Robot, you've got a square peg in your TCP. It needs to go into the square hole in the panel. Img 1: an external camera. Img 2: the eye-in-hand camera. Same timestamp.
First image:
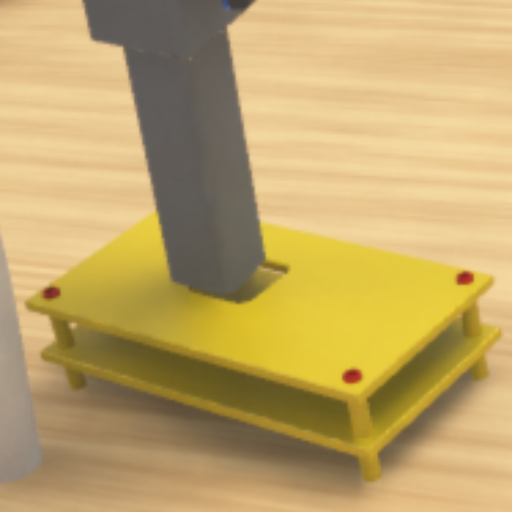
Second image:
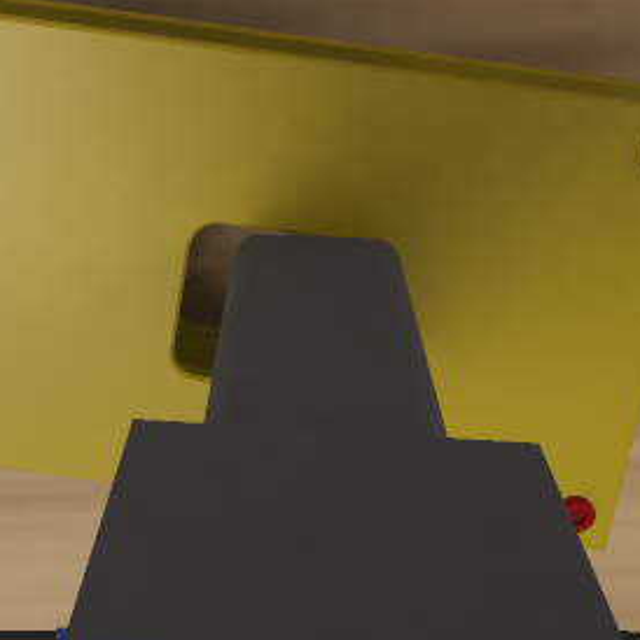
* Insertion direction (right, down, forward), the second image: [0.05, -0.28, 0.96]
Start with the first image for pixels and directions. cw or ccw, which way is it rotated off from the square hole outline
ccw
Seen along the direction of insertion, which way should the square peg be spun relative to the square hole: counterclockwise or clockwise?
It should be spun clockwise.
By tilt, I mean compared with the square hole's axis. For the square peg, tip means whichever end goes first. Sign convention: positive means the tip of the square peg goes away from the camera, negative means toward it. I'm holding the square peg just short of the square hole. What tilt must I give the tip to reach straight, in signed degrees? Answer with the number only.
-5.8
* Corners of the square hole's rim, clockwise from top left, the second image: (194, 221), (359, 244), (330, 395), (170, 373)
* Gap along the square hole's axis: 3 mm
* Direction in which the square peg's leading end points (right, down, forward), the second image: [0.15, -0.23, 0.96]
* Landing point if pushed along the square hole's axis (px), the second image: (311, 308)
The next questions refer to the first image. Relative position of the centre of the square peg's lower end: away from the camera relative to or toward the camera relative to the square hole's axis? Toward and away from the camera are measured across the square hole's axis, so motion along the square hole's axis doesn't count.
Away
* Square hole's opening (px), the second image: (263, 309)
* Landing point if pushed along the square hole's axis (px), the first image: (220, 275)
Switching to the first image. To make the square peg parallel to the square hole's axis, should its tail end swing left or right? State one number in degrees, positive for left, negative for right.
2.2
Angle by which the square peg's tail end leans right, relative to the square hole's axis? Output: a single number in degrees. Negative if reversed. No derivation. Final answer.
2.2
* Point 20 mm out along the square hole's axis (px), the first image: (225, 215)
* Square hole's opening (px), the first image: (239, 277)
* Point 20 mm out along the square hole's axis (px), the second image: (274, 368)
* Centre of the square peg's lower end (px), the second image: (313, 315)
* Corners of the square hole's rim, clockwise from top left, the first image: (185, 289), (235, 252), (293, 266), (244, 304)
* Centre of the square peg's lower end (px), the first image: (218, 267)
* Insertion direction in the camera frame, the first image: [0.12, 0.83, 0.54]
